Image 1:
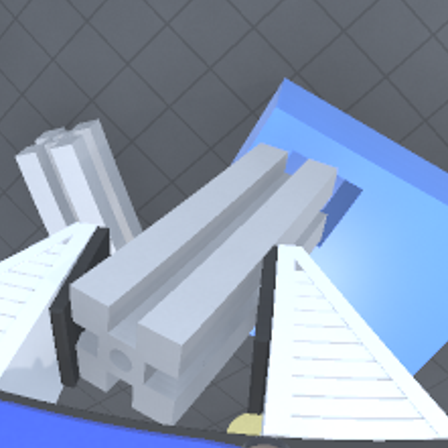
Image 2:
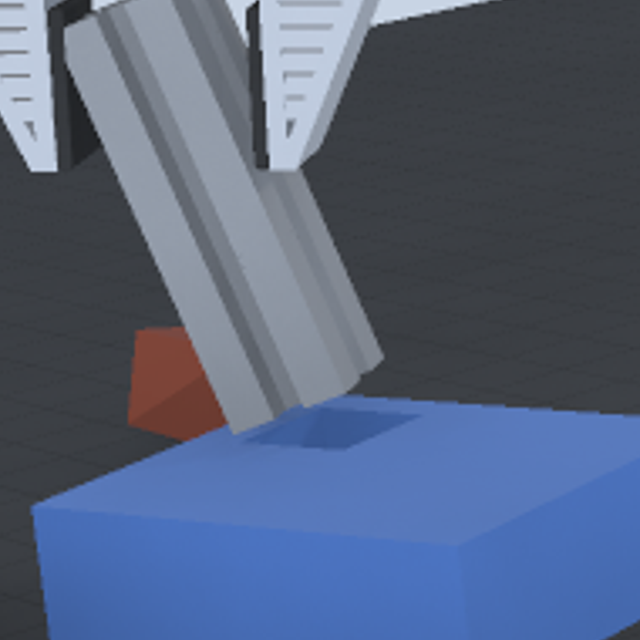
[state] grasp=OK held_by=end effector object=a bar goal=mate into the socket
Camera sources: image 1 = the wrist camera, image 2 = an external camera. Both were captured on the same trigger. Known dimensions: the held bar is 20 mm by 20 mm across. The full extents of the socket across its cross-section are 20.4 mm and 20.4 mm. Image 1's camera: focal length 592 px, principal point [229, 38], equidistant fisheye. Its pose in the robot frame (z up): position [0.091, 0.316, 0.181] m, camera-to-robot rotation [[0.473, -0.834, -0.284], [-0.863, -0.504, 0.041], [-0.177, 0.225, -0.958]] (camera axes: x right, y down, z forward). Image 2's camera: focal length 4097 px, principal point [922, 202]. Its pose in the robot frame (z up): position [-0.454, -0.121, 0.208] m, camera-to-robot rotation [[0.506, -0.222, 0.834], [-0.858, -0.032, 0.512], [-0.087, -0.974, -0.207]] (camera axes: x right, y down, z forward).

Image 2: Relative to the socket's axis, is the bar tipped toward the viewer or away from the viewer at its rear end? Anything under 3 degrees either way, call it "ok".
away
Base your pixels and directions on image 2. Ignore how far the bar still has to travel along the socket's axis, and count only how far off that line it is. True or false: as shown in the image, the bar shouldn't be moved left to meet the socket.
True
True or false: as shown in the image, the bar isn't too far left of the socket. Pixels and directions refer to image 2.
False
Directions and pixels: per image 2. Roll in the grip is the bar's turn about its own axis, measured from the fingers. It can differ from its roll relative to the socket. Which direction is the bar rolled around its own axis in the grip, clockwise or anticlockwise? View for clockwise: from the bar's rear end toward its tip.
clockwise
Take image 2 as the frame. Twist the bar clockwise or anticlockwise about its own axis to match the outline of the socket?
clockwise
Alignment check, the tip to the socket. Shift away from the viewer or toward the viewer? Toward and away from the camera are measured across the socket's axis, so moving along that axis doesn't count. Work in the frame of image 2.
toward
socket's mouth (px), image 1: [307, 201]
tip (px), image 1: [291, 191]
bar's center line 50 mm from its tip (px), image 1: [182, 302]
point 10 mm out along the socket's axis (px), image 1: [304, 221]
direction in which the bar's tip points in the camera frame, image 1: [0.46, -0.18, 0.87]
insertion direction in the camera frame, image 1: [0.18, -0.23, 0.96]
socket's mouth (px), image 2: [332, 428]
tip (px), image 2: [309, 396]
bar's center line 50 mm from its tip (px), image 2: [180, 105]
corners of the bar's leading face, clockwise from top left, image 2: [233, 434], [274, 398], [384, 358], [345, 393]
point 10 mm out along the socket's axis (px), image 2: [324, 366]
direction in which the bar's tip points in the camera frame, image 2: [0.38, 0.91, 0.16]
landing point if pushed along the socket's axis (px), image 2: [312, 422]
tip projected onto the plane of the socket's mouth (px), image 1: [292, 183]
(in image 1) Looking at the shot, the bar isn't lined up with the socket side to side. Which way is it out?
Left
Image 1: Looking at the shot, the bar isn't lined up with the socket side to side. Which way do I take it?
Right
